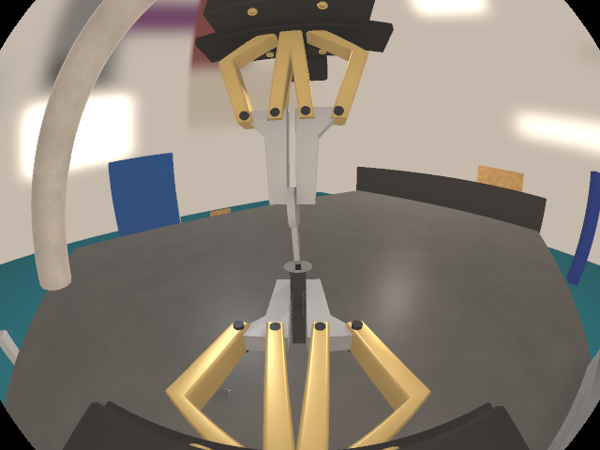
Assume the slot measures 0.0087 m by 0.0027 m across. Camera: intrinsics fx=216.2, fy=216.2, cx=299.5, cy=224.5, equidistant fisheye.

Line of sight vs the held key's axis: 70°
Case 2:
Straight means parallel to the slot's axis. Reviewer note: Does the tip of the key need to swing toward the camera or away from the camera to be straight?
The tip needs to swing 5° away from the camera.
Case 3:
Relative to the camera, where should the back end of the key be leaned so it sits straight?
Toward the camera
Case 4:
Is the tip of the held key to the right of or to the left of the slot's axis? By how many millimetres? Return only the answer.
0.0 mm
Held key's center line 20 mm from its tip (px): [294, 224]
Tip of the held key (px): [298, 263]
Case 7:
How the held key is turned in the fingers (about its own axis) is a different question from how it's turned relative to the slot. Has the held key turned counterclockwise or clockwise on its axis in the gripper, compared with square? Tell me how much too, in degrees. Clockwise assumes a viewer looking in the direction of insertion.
Can't tell exactly from this view: somewhere between 9° clockwise and 19° counterclockwise. A closer look or another angle would help.
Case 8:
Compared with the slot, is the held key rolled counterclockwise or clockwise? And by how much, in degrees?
Can't tell exactly from this view: somewhere between 19° clockwise and 9° counterclockwise. I'd look again from closer, or from another side.
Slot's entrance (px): [298, 266]
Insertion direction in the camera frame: [0.01, 0.97, 0.26]
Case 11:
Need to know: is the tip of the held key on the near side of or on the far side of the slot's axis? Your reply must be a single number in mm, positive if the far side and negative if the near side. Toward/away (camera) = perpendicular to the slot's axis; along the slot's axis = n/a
-0.1
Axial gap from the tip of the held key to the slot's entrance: 1.5 mm
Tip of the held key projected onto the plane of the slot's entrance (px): [298, 266]
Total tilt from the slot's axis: 6°
